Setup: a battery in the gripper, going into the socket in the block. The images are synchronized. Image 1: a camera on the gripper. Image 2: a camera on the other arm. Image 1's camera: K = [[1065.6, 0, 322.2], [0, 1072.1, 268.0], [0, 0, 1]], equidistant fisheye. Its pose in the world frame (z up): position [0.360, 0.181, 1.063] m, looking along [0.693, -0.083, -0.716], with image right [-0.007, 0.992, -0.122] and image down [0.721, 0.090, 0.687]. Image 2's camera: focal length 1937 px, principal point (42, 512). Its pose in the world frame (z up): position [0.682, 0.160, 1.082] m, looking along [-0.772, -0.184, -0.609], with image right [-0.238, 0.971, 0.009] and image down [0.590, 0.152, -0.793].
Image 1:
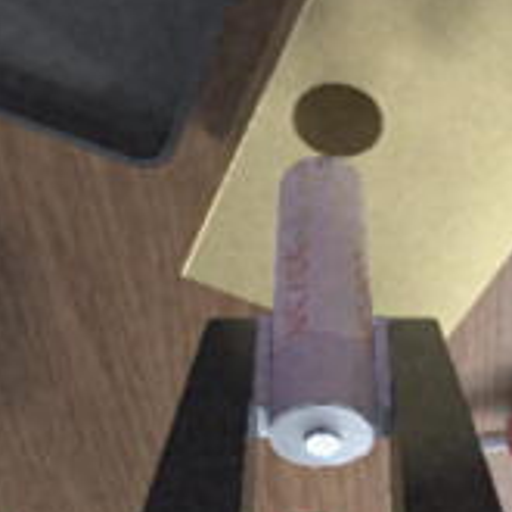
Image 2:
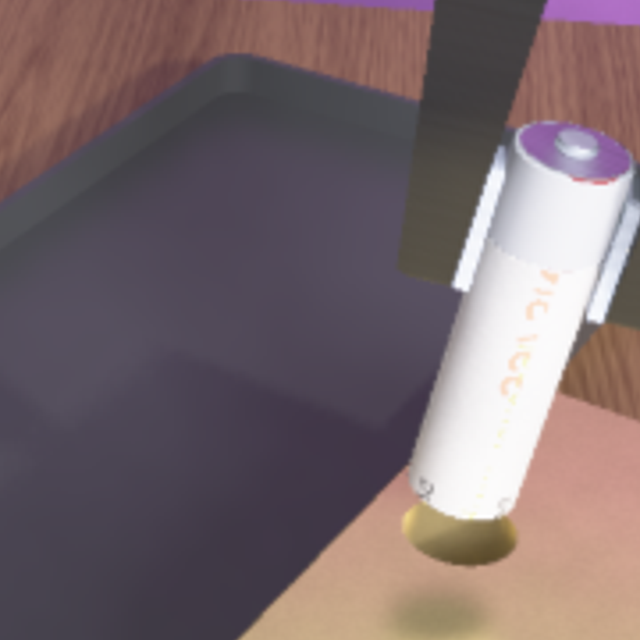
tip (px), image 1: (322, 188)
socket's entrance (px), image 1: (337, 121)
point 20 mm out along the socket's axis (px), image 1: (323, 197)
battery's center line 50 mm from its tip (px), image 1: (322, 437)
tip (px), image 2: (460, 487)
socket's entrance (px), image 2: (460, 530)
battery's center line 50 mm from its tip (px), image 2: (575, 149)
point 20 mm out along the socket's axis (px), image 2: (481, 410)
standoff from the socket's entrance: 11.3 mm
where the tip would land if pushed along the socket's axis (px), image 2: (449, 554)
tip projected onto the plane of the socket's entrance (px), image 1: (330, 147)
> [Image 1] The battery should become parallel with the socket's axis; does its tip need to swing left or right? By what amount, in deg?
right, 7°
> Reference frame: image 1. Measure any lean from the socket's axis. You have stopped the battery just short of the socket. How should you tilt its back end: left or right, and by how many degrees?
Left, 7°
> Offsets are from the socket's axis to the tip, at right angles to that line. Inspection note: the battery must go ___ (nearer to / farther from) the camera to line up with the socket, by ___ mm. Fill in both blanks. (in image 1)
Nearer to, 5.7 mm
